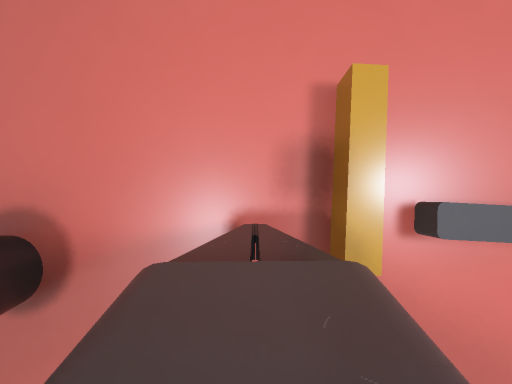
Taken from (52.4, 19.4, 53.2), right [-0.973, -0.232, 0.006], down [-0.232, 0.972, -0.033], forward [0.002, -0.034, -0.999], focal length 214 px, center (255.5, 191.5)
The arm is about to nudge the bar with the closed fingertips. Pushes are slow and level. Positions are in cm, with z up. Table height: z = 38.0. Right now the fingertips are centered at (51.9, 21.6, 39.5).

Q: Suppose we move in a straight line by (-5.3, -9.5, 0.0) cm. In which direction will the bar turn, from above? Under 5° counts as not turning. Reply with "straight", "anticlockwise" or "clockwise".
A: clockwise
